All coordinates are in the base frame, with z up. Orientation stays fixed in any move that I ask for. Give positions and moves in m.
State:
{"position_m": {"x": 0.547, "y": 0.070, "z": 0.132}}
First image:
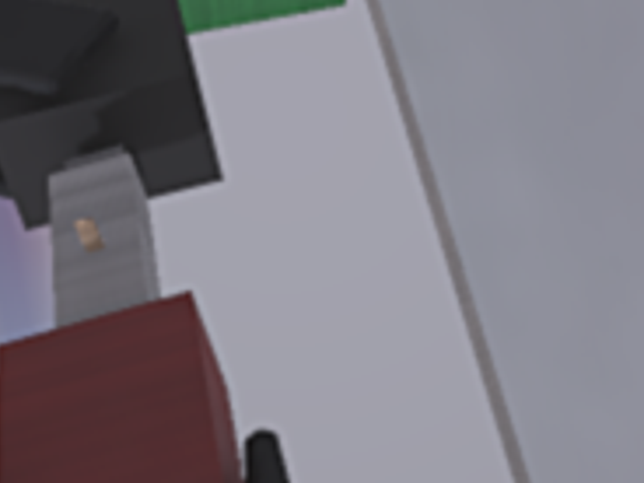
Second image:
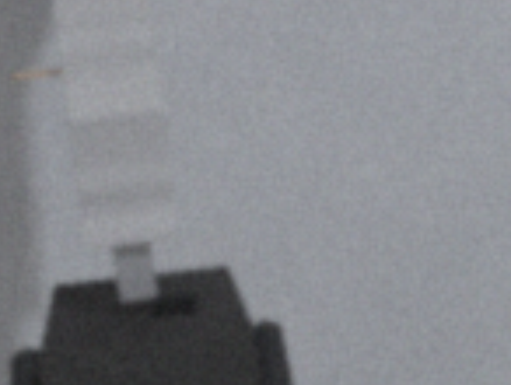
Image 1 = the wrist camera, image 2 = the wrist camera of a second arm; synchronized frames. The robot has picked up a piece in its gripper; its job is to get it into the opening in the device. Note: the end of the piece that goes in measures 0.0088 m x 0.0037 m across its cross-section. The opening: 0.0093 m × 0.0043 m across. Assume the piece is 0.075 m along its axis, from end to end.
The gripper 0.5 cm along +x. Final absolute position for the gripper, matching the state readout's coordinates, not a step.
{"x": 0.552, "y": 0.070, "z": 0.132}
